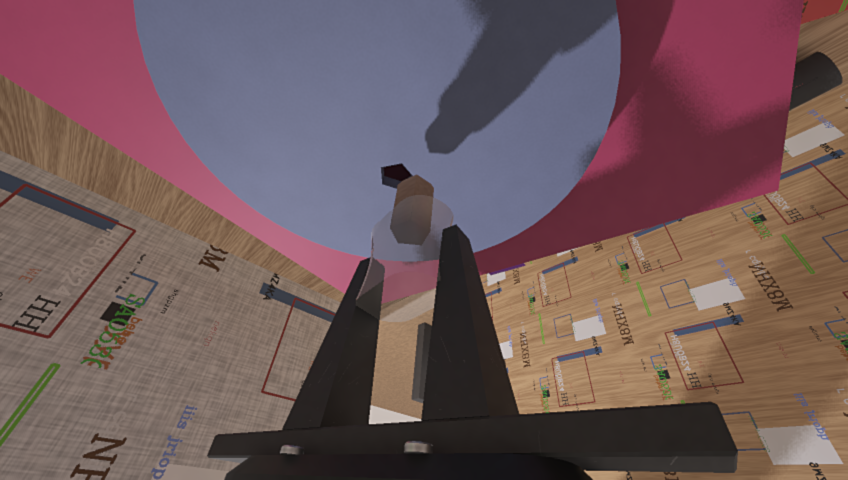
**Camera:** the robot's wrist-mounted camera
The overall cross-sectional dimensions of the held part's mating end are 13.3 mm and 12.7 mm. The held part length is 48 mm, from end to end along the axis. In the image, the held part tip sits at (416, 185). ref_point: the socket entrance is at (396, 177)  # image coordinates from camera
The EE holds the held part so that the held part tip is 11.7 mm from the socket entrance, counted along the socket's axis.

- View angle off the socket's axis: 41 deg
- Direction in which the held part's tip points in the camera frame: [0.08, -0.78, 0.63]
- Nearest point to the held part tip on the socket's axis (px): (392, 196)
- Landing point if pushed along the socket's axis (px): (419, 166)
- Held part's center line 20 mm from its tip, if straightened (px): (411, 225)

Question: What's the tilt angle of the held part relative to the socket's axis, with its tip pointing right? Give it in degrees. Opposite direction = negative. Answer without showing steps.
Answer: 0

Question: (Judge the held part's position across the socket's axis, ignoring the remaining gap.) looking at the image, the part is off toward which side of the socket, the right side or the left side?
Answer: the right side

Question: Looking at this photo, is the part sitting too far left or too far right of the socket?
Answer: It's sitting too far right.

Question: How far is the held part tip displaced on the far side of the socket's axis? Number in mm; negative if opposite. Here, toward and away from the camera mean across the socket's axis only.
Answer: -7.7

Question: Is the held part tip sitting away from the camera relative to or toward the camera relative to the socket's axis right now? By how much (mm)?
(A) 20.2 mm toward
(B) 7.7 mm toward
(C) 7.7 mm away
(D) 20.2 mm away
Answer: B

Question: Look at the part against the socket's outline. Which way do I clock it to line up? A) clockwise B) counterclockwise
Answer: A
